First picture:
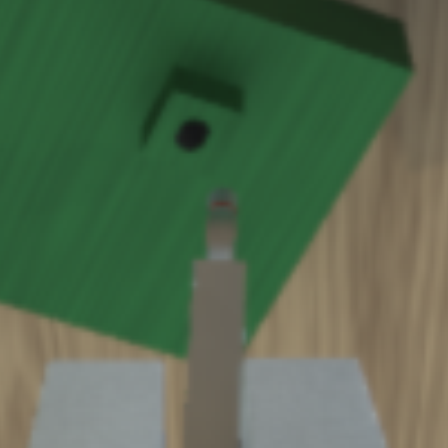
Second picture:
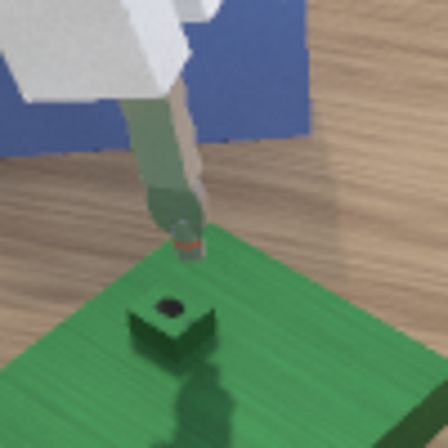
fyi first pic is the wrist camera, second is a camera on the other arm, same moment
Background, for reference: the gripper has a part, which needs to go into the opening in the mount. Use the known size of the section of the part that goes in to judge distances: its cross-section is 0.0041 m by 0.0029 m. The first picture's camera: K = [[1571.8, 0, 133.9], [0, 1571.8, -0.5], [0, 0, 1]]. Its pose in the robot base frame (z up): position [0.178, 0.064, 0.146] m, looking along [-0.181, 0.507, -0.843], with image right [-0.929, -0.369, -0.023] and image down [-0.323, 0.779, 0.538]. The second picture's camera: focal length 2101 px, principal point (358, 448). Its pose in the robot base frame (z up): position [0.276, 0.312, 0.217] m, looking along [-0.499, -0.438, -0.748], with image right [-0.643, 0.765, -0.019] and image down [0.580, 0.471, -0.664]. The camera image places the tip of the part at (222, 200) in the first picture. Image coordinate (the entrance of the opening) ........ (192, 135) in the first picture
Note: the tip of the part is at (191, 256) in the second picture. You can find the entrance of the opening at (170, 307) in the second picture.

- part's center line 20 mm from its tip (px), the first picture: (217, 327)
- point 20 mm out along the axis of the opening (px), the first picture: (193, 264)
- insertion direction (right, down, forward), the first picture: [0.02, -0.54, 0.84]
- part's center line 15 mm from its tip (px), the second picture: (171, 173)
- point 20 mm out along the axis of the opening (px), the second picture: (157, 197)
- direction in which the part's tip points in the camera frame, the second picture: [0.12, 0.64, 0.76]
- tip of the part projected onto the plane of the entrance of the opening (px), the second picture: (196, 296)
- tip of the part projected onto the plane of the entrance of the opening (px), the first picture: (221, 154)
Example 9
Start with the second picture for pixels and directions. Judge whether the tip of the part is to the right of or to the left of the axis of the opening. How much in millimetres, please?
4 mm right
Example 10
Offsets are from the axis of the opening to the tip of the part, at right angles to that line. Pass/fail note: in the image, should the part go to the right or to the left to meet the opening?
To the left
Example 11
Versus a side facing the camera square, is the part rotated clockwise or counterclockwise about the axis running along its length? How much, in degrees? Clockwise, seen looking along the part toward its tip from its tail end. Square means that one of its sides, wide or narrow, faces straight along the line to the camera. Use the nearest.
Hard to tell from this view: probably between 42.0 degrees clockwise and 9.0 degrees counterclockwise. A closer look or another angle would help.
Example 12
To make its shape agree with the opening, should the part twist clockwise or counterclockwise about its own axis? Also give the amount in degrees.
Unclear from this view: somewhere between 49.0 degrees clockwise and 16.0 degrees clockwise. A closer look or another angle would help.
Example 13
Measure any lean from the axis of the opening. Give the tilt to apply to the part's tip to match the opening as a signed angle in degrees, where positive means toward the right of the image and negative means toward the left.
-5.6°
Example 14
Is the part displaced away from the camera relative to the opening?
Yes
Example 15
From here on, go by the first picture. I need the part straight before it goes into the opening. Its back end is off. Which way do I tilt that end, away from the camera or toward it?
Away from the camera.
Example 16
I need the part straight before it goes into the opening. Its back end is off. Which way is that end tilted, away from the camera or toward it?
Toward the camera.
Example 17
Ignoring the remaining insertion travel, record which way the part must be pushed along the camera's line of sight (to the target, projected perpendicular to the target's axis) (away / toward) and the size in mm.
Toward, 3 mm
